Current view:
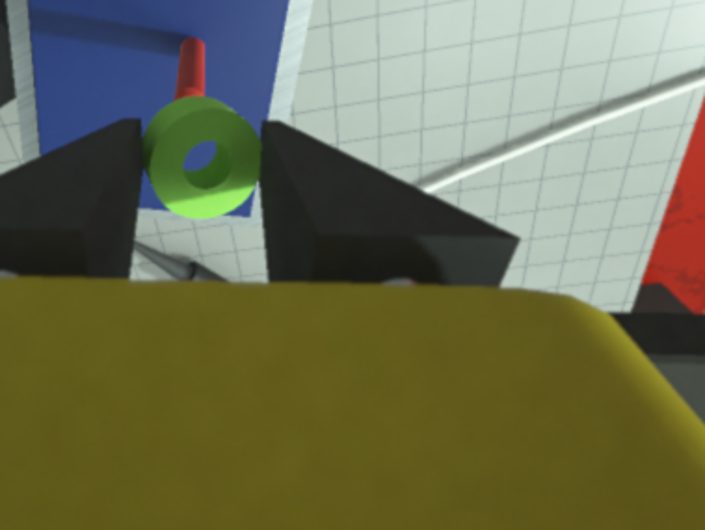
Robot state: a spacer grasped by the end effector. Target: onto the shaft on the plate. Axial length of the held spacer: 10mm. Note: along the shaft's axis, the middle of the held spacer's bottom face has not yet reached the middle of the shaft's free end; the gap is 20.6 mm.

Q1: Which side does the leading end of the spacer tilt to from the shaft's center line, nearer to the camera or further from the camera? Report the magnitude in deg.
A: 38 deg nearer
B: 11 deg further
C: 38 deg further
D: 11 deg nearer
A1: B

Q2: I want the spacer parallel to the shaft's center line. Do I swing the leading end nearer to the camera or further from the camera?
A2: Nearer

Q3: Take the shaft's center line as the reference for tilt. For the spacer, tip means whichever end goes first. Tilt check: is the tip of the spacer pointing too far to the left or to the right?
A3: left

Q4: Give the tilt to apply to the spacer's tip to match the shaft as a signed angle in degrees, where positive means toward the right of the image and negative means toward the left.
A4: +16°

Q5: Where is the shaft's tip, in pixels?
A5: (189, 104)

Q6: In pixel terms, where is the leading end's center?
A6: (193, 148)

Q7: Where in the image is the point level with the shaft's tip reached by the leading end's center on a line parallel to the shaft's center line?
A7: (195, 103)
